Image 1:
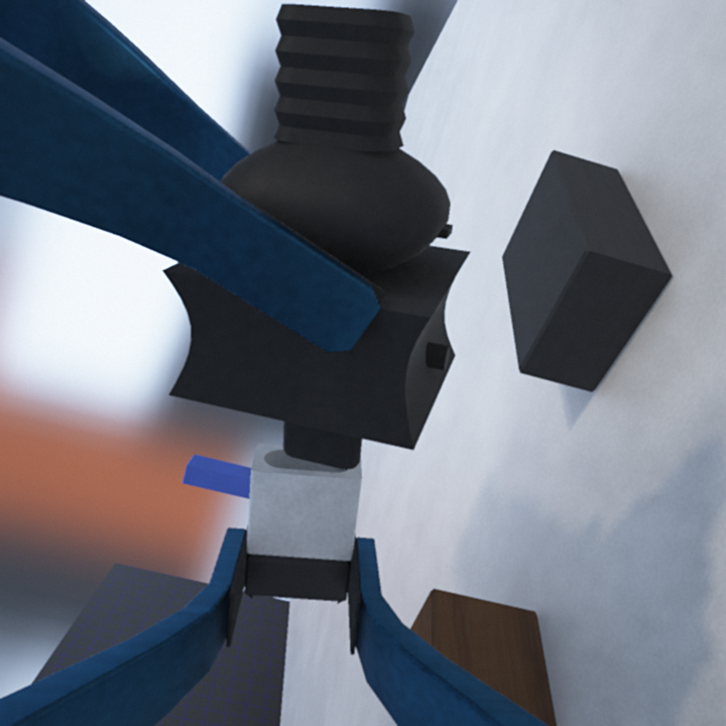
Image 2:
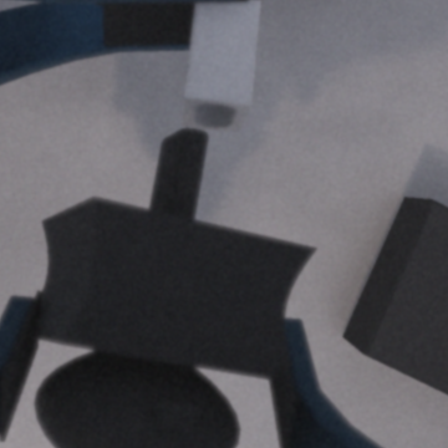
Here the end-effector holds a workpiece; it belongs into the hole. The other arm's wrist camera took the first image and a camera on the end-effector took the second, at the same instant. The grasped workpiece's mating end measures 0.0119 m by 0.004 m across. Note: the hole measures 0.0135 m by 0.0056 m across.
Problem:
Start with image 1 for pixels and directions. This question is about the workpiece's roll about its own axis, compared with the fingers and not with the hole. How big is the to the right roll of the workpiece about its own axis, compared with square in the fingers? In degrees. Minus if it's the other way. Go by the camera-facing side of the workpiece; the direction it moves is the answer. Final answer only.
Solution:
-18
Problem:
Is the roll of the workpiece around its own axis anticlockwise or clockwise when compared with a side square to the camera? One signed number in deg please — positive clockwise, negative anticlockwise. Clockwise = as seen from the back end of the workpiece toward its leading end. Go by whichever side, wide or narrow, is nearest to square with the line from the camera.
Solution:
18
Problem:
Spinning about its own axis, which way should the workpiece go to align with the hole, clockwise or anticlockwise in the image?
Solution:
It should go anticlockwise.
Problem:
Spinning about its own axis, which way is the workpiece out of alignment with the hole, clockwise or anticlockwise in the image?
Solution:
It's out clockwise.
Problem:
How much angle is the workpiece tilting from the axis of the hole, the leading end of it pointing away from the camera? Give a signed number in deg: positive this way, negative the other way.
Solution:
4
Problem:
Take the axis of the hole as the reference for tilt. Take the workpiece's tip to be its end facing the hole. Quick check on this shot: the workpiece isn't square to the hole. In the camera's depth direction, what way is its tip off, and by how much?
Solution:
Away from the camera, 4°
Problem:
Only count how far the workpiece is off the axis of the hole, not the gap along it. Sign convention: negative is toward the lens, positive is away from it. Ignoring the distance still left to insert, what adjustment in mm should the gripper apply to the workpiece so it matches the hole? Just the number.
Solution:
3.7
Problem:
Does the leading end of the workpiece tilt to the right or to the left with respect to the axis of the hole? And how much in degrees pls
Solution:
right, 2 deg
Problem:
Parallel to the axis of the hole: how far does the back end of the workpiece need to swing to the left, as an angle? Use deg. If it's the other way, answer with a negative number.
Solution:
-2
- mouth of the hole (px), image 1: (308, 460)
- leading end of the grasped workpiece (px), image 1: (321, 456)
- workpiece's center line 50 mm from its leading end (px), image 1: (342, 91)
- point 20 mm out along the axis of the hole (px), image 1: (319, 338)
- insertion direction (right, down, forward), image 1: [-0.11, 0.93, 0.36]
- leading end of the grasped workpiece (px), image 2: (185, 137)
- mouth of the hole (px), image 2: (214, 116)
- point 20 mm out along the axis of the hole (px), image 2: (199, 261)
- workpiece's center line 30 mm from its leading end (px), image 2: (145, 357)
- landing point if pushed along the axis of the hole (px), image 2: (187, 116)
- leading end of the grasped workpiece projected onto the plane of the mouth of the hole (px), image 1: (319, 474)
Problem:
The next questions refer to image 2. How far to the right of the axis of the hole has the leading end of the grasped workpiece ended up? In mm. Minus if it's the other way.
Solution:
-3.7
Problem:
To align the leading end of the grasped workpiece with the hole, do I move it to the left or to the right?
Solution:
right
